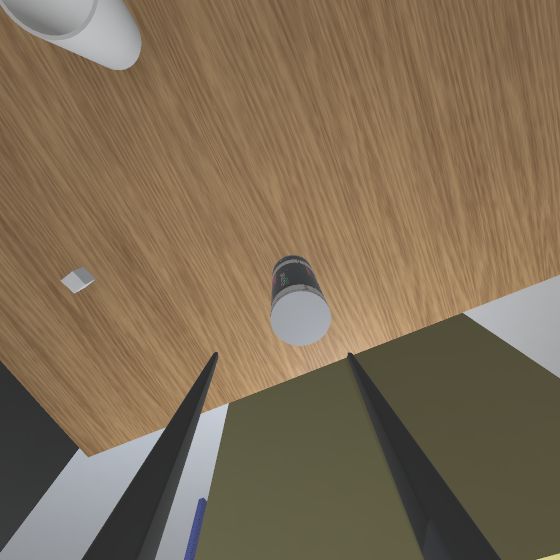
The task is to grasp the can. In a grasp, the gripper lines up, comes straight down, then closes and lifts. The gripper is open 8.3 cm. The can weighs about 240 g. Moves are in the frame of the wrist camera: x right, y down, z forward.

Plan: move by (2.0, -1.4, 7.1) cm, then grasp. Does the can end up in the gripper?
Yes.
